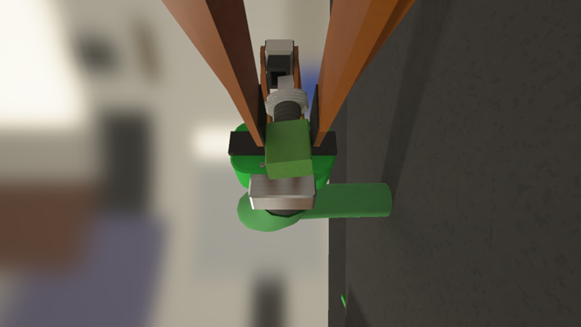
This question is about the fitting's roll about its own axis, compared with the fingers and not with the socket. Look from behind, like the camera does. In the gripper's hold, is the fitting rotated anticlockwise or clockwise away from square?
It's rotated anticlockwise by 7 degrees.
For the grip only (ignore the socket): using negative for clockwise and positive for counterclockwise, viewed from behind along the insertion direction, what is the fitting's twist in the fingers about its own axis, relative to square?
7°
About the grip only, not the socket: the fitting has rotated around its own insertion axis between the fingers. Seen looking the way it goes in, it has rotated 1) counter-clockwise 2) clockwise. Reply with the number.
1
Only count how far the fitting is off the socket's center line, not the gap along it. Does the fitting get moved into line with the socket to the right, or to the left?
left
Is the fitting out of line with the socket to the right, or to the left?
right
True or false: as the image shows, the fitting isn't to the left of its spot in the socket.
True
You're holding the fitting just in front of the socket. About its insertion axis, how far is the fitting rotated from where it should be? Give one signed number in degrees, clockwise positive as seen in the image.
-7°
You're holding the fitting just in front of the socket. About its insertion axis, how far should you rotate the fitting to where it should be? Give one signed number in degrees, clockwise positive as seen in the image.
+7°
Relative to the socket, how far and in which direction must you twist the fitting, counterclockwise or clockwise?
Twist it 7° clockwise.
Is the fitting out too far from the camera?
Yes
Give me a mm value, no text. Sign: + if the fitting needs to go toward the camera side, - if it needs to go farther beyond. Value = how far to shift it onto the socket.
1
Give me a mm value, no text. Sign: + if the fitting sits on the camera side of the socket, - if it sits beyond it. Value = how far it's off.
-1
